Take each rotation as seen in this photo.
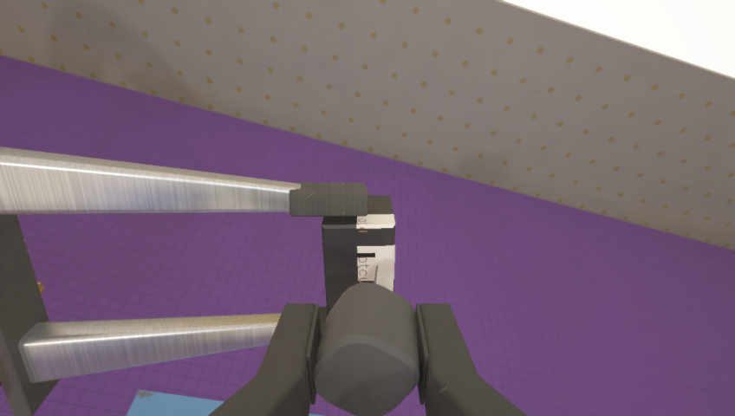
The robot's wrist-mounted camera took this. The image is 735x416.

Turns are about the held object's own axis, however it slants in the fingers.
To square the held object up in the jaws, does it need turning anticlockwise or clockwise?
Anticlockwise
